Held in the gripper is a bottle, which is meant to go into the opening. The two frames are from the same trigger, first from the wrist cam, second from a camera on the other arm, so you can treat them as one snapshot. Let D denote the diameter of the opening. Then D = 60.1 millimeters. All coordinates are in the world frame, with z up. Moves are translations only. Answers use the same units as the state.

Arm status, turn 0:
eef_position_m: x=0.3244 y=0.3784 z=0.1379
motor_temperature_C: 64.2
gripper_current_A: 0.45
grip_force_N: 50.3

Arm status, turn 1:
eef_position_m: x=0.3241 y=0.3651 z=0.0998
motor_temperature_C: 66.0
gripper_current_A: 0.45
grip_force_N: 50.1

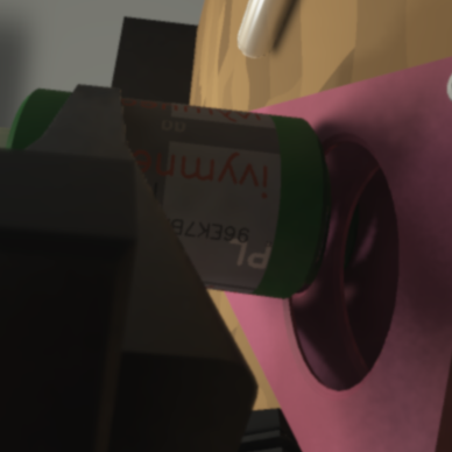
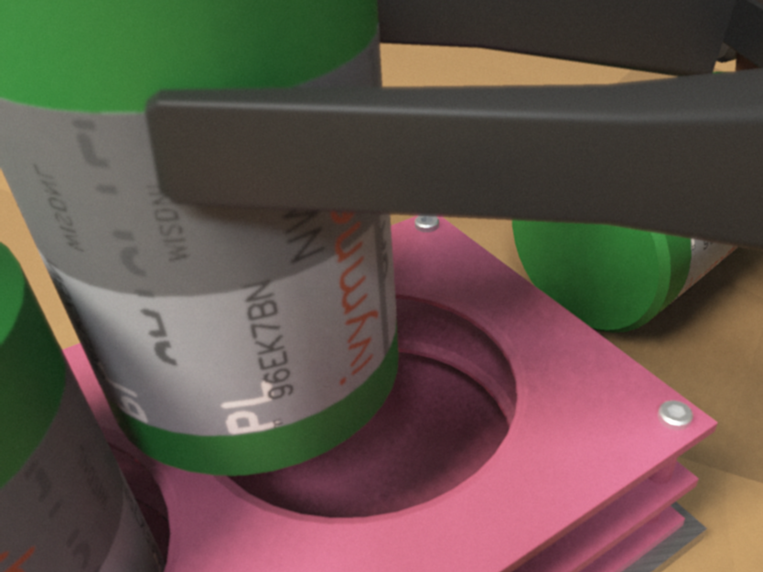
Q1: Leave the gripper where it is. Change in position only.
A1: x=0.0000 y=0.0000 z=0.0000
